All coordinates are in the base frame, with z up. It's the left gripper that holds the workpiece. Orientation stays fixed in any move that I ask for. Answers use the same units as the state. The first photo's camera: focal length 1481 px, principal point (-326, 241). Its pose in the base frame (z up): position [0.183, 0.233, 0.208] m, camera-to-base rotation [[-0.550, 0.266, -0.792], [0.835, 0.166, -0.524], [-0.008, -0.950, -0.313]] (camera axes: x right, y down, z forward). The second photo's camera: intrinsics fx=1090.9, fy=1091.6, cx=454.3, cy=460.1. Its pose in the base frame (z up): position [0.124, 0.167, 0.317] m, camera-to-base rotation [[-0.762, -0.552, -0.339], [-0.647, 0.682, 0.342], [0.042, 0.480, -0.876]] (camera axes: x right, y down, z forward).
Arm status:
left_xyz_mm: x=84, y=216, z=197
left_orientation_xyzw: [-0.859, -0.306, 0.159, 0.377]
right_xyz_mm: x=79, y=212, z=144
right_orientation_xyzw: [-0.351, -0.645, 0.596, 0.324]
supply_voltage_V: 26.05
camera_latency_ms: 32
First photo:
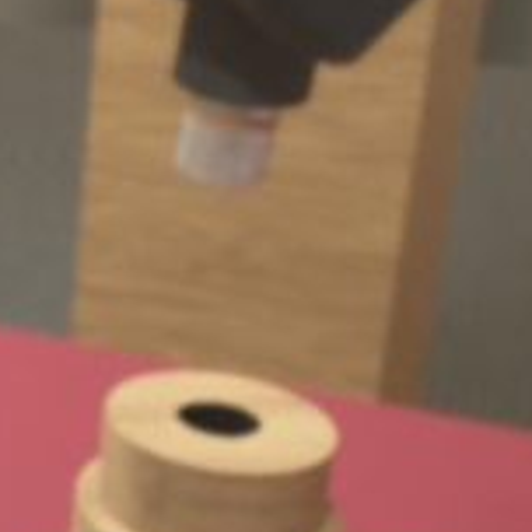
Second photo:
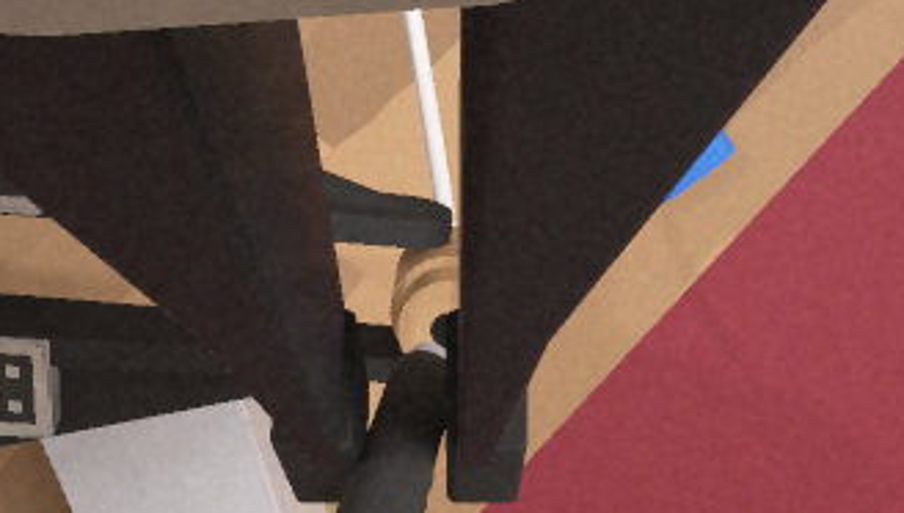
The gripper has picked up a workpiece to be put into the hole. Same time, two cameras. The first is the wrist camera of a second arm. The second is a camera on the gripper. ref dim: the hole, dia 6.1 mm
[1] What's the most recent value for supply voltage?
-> 26.05 V
